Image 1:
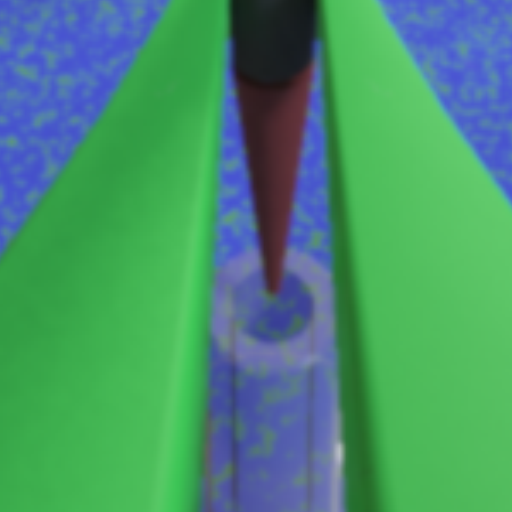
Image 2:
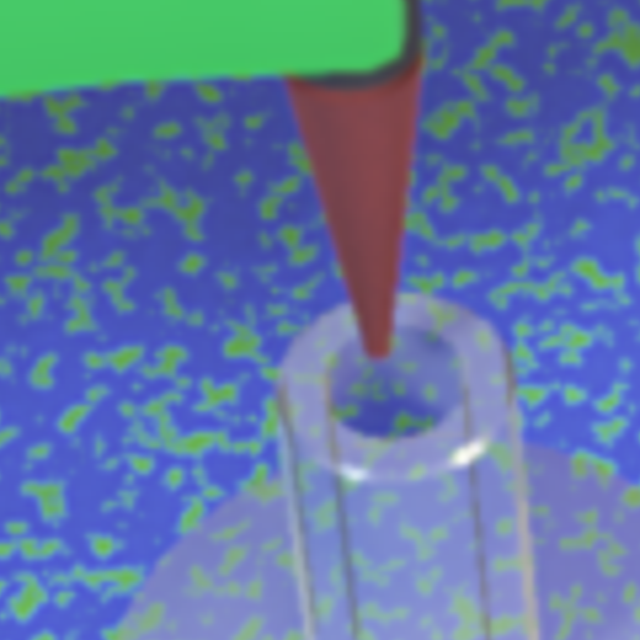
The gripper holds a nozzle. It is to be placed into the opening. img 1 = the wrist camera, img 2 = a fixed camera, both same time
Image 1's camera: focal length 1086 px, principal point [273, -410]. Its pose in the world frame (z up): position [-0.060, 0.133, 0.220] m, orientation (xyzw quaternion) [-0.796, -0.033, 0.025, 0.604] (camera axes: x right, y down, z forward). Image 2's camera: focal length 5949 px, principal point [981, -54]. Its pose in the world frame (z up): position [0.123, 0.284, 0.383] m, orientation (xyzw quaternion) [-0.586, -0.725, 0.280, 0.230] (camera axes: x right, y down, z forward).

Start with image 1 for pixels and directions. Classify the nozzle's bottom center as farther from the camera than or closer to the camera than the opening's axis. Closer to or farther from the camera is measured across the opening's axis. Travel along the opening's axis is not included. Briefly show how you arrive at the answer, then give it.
Image 1: bottom at [273, 288], opening at [272, 303]
Image 2: bottom at [377, 350], opening at [394, 381]
Let g be the gap along the axis, d the offset away from image 1's camera, and s the offset to the right in image 1
s ≈ 0.0 mm
In image 1 it looks 1.2 mm out along the axis: 0.66 g + 0.75 d = 1.2
In image 2 it looks -0.7 mm across the axis (right is positive): 0.96 d - 0.27 s = -0.7
Solving: g = 2.6 mm, d = -0.7 mm
=> Closer
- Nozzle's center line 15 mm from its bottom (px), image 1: [273, 152]
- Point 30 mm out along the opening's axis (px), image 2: [354, 13]
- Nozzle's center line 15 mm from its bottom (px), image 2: [362, 170]
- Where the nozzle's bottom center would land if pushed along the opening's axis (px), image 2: [381, 381]
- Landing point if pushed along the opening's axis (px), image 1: [272, 311]
